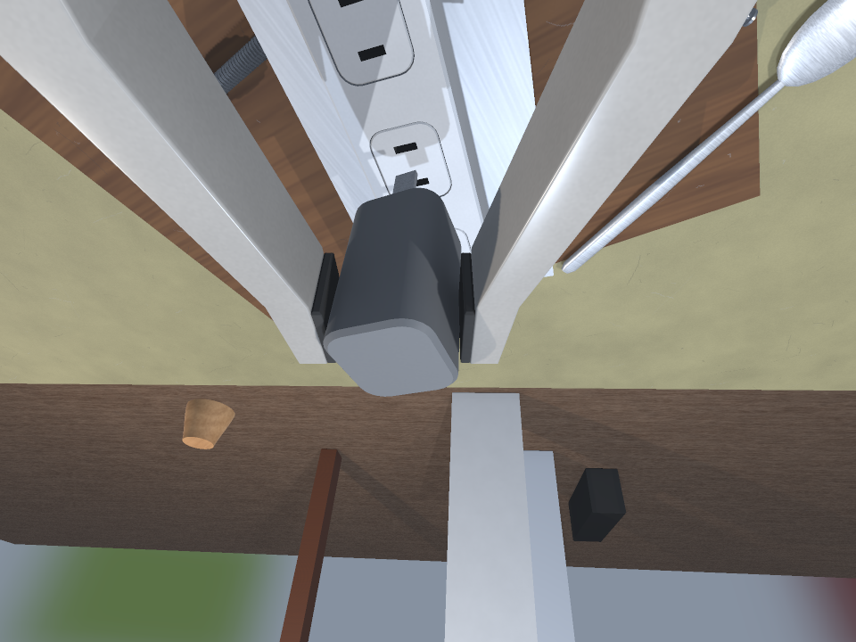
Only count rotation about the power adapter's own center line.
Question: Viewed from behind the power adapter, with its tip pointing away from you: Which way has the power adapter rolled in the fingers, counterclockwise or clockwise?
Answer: counterclockwise
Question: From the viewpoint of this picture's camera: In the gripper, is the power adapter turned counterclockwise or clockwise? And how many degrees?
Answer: counterclockwise, 20.3 degrees
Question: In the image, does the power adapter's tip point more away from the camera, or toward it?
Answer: away
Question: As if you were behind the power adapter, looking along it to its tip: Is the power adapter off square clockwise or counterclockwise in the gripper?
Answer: counterclockwise
